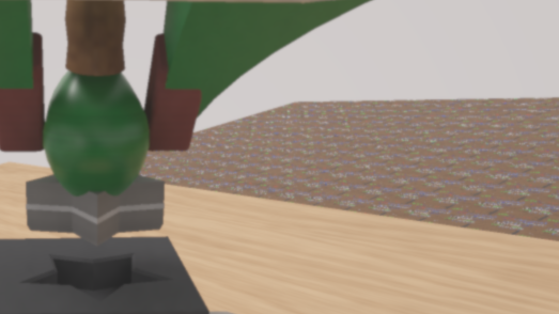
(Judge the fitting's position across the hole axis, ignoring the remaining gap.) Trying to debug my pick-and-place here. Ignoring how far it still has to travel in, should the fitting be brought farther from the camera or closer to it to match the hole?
Closer
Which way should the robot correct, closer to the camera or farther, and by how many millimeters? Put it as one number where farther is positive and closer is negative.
-2.3 mm
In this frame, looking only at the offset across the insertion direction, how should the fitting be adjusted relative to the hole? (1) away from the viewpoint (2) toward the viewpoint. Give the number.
2
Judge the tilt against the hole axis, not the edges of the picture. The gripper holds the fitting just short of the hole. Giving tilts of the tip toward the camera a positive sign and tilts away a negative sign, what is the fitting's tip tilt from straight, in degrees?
-3°
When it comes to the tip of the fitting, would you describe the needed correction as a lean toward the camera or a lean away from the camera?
Toward
